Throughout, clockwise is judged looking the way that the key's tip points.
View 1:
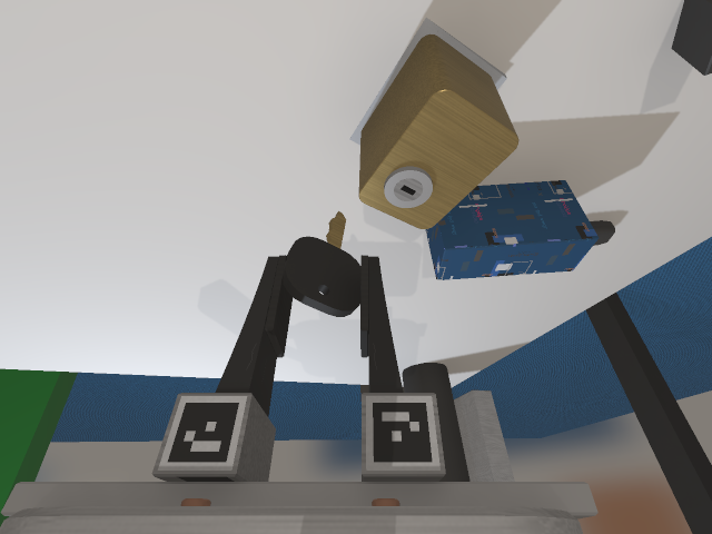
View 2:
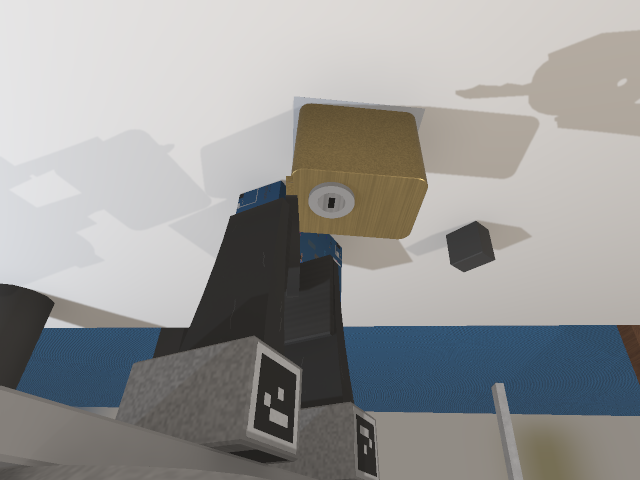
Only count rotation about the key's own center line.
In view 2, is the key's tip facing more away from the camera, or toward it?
away

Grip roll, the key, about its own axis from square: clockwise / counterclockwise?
clockwise
